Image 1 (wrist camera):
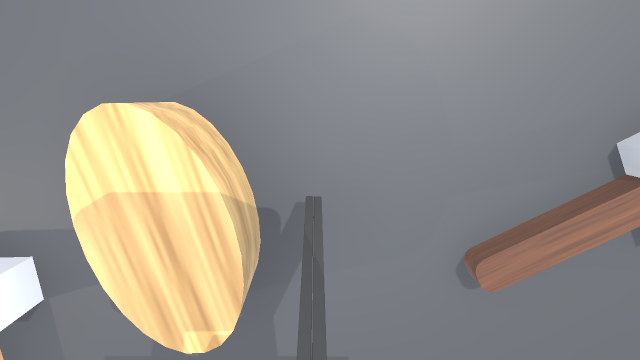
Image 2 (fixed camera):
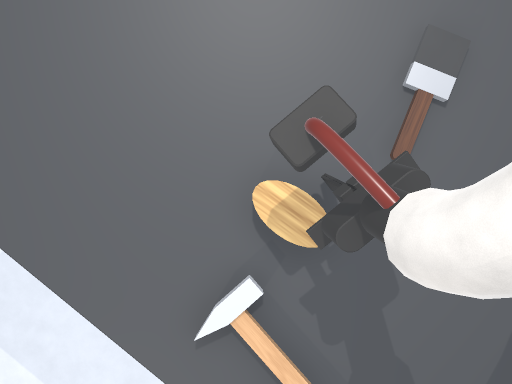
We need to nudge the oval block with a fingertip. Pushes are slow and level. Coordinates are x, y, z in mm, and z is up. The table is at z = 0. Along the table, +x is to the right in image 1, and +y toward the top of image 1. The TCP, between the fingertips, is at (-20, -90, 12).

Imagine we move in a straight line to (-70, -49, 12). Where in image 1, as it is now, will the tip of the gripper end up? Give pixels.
(185, 118)

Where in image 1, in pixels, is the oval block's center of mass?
(180, 221)

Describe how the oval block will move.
It slides, and turns counterclockwise by about 20° (seen from above).
